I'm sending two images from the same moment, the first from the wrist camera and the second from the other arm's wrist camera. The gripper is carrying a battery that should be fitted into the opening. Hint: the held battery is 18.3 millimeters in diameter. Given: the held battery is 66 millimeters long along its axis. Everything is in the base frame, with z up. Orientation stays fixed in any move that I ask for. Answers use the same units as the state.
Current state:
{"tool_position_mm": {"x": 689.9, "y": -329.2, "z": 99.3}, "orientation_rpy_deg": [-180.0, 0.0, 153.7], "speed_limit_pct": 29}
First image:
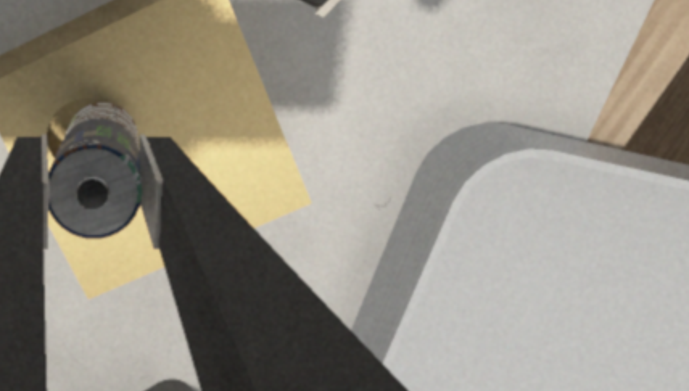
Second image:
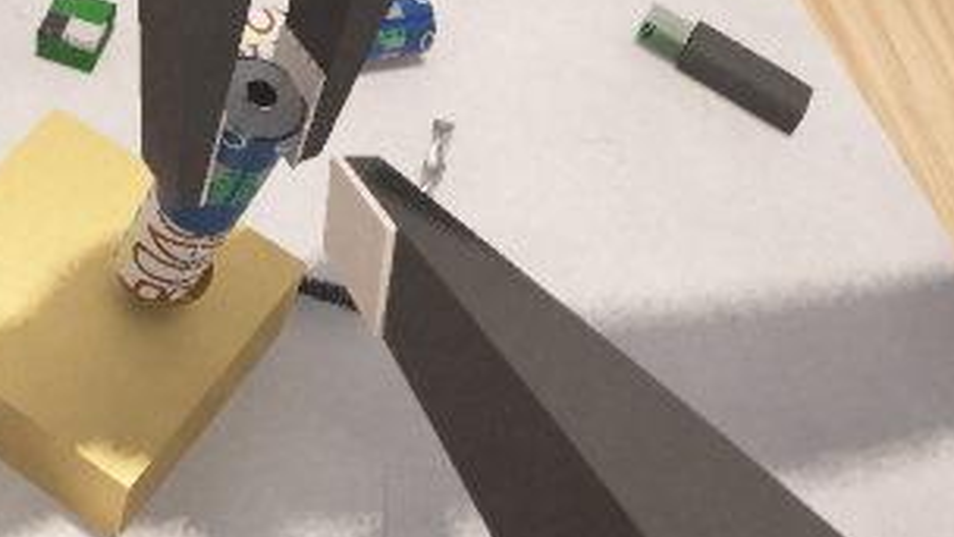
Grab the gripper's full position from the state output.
{"x": 689.9, "y": -329.2, "z": 99.3}

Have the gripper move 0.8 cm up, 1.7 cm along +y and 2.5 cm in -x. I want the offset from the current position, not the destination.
{"x": -25.0, "y": 17.0, "z": 8.0}
